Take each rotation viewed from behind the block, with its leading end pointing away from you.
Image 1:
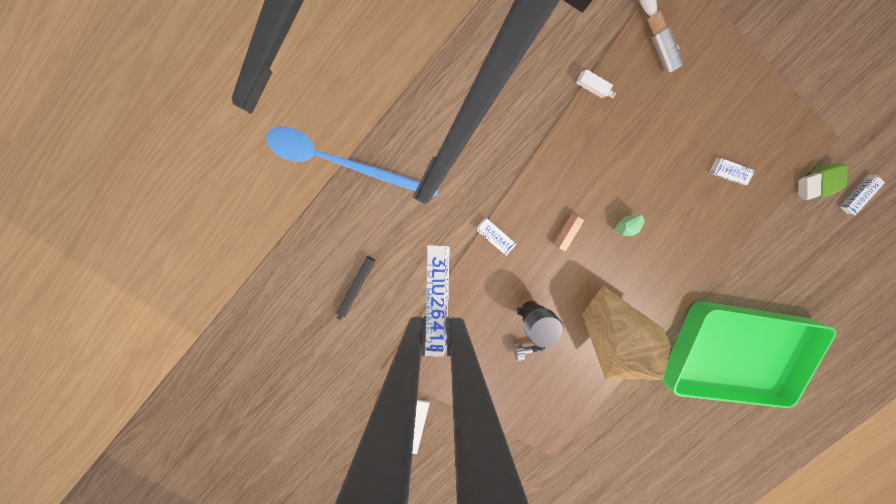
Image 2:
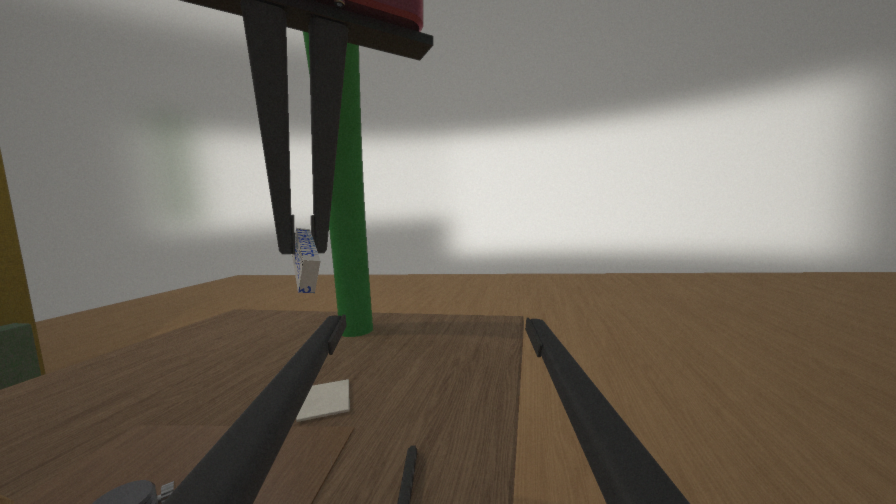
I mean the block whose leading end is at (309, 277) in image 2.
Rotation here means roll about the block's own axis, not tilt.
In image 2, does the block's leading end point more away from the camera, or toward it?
toward

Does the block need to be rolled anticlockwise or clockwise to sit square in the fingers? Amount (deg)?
7 degrees clockwise
